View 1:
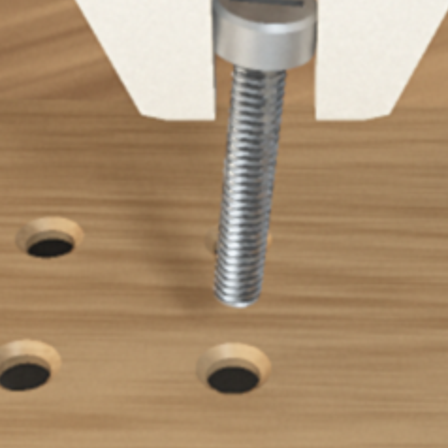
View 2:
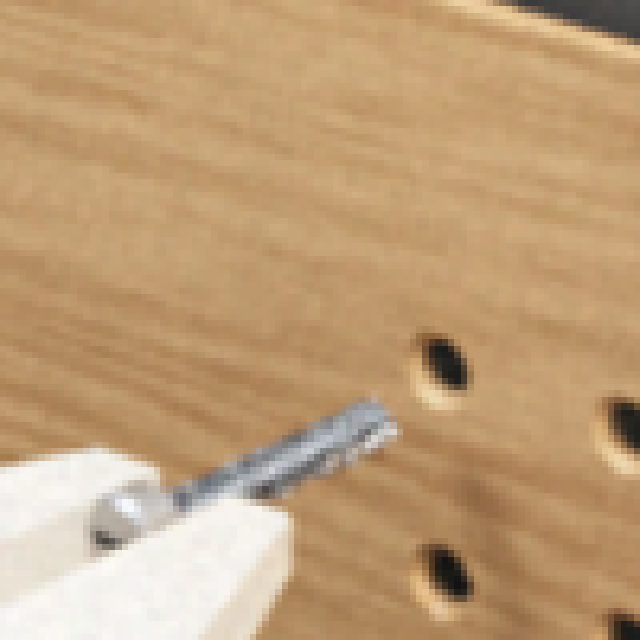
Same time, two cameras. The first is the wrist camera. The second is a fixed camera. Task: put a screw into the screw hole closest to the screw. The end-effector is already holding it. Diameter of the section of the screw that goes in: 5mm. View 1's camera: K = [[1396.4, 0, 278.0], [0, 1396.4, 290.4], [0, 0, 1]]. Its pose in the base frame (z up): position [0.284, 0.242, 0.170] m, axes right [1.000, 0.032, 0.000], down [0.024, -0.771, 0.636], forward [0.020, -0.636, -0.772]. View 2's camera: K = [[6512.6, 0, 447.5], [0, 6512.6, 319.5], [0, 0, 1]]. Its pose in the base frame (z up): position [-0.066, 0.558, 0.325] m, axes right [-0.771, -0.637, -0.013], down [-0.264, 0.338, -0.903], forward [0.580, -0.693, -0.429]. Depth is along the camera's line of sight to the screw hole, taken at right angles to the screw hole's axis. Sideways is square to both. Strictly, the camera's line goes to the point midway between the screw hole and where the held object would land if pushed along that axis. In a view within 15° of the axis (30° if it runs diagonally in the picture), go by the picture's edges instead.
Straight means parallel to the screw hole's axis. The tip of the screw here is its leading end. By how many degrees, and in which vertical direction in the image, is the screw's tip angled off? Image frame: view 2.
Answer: 3° down
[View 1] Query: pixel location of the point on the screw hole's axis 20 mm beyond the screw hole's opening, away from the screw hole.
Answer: [233, 214]
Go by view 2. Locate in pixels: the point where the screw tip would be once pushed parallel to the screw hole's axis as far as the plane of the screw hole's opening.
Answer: [435, 389]
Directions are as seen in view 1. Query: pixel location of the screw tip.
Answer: [236, 293]
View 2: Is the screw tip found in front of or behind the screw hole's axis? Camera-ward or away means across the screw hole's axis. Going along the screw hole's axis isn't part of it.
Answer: Behind
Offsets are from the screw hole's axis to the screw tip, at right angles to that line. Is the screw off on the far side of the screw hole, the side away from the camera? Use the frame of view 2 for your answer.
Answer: Yes
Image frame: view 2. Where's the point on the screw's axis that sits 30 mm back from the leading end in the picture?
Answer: [142, 534]
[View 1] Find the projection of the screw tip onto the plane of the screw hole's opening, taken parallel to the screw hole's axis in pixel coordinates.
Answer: [236, 355]
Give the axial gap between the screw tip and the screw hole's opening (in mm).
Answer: 8.5 mm
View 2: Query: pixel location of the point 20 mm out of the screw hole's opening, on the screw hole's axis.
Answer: [298, 447]
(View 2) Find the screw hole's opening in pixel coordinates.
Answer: [437, 371]
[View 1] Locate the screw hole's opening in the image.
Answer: [233, 368]
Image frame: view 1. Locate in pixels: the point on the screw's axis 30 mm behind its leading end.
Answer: [263, 32]
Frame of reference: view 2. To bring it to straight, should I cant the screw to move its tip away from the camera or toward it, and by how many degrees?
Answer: Tip away from the camera, 4°
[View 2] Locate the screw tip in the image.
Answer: [377, 422]
